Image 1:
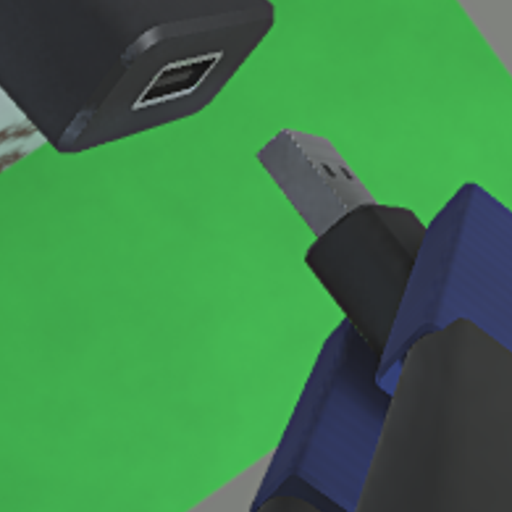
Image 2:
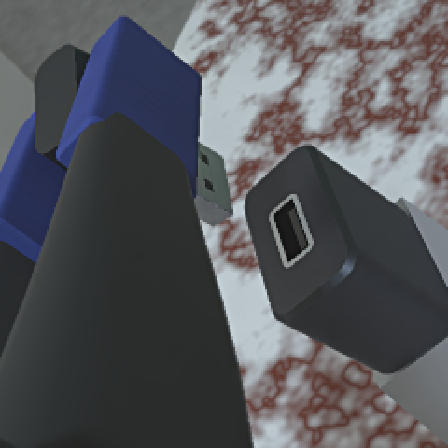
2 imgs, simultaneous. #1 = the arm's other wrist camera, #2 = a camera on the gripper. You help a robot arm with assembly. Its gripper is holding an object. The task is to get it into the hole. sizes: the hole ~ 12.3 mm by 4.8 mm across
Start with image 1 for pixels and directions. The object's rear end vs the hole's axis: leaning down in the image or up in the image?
down

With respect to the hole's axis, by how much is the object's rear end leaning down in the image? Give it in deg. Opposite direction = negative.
7

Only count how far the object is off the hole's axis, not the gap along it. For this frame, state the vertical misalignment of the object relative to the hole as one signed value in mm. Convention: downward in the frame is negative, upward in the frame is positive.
+3.8 mm

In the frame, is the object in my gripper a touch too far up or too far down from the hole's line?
up

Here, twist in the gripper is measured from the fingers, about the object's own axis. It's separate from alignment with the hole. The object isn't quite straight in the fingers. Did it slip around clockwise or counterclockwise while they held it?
It slipped around clockwise, 11 degrees.

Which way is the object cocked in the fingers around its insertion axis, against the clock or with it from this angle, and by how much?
With the clock, 11°

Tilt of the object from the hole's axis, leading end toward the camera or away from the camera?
away

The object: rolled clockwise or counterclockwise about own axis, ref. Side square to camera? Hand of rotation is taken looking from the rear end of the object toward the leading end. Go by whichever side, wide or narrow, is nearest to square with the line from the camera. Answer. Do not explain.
counterclockwise

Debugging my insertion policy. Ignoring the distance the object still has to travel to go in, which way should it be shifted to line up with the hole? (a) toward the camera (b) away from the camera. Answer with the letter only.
a

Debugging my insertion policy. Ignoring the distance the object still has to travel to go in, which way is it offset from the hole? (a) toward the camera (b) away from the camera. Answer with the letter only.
b

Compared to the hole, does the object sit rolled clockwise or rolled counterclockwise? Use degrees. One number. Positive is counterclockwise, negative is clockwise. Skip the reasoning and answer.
-11

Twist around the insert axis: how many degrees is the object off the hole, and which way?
11°, clockwise
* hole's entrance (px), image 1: [178, 79]
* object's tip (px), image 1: [291, 145]
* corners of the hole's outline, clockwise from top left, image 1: [163, 70], [217, 56], [193, 87], [137, 103]
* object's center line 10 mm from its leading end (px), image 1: [346, 216]
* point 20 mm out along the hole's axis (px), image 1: [306, 210]
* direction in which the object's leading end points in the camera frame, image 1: [-0.63, -0.74, 0.23]
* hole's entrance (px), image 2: [290, 229]
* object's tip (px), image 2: [218, 191]
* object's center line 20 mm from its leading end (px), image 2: [133, 142]
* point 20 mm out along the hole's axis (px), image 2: [204, 175]
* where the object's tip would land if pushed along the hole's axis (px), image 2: [275, 226]
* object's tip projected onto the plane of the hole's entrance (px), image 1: [206, 58]

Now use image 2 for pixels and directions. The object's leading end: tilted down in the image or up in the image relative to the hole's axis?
up
